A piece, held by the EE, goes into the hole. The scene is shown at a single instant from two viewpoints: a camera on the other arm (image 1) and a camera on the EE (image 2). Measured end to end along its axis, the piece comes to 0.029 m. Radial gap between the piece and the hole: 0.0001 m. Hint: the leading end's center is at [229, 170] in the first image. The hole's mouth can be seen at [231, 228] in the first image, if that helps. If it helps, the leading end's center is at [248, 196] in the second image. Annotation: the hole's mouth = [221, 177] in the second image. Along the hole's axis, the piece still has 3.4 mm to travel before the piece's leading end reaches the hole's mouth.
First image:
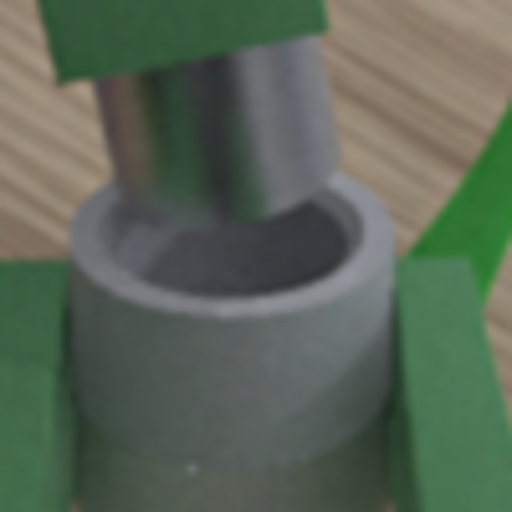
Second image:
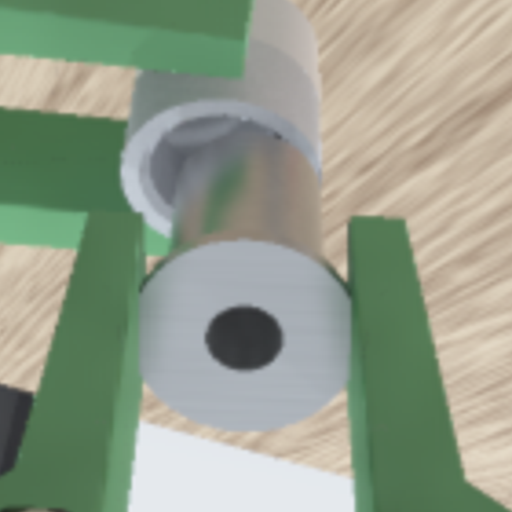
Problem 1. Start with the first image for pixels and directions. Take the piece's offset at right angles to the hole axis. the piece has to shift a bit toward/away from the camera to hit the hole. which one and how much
toward, 3.8 mm
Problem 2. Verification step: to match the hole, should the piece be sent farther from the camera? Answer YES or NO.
NO
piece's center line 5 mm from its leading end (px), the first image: [218, 118]
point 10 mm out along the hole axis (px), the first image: [231, 120]
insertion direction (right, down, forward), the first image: [0.00, 0.97, 0.26]
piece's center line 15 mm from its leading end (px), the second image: [246, 264]
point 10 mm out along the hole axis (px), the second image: [218, 231]
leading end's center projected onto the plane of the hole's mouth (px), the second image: [248, 178]
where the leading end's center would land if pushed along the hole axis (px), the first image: [229, 206]
